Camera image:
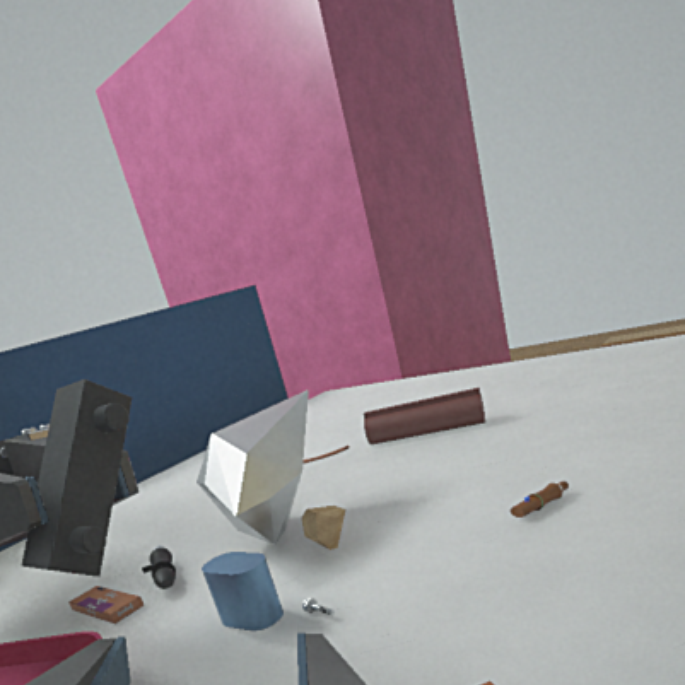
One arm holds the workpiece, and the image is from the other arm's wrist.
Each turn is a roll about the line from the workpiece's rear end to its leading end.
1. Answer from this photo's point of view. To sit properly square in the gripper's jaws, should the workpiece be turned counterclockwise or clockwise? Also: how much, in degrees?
29° counterclockwise
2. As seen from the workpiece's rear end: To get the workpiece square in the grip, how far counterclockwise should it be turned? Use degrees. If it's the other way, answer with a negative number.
-29
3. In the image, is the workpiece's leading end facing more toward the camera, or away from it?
toward
